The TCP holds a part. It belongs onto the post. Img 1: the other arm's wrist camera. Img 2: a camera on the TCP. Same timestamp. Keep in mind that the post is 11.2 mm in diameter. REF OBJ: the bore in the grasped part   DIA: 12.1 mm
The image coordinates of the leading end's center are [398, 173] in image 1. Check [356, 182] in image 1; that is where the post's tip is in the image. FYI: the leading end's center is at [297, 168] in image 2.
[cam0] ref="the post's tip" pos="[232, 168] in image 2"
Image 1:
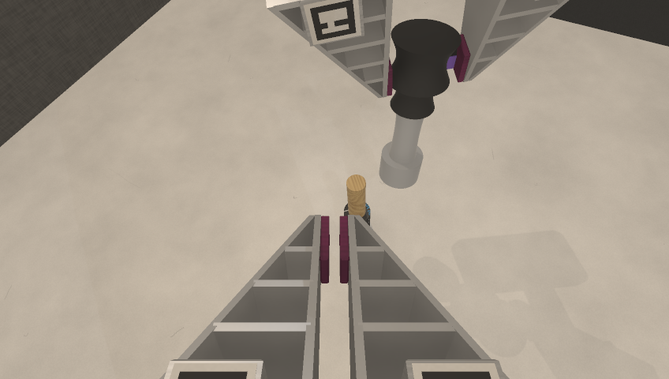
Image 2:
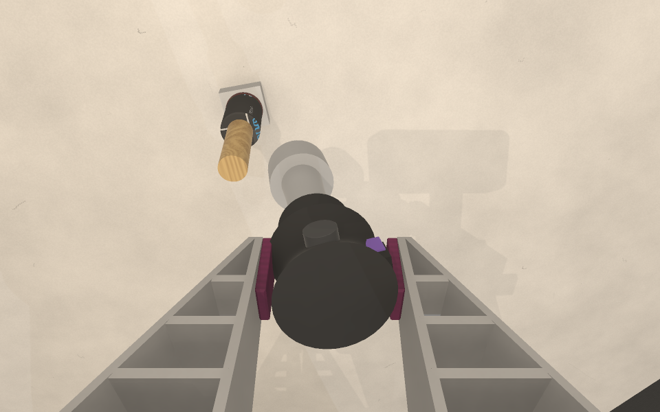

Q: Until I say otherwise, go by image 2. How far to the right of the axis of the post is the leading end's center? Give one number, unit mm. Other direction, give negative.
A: 24
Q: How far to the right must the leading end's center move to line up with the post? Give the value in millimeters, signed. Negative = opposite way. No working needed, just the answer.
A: -24
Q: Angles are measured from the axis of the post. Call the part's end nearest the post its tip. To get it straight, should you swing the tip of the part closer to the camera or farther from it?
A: closer
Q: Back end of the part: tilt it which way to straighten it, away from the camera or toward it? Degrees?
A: Away from the camera, 8.6°
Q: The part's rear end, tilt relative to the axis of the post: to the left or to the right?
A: right
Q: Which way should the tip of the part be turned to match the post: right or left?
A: Right
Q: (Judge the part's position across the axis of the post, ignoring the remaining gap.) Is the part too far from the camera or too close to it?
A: Too close to the camera, by 4 mm.
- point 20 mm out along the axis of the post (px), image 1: [355, 163]
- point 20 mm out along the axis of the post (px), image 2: [227, 196]
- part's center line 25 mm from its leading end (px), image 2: [305, 194]
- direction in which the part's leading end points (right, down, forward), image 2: [-0.16, -0.41, 0.90]
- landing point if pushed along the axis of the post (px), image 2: [297, 165]
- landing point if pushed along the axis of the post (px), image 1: [398, 176]
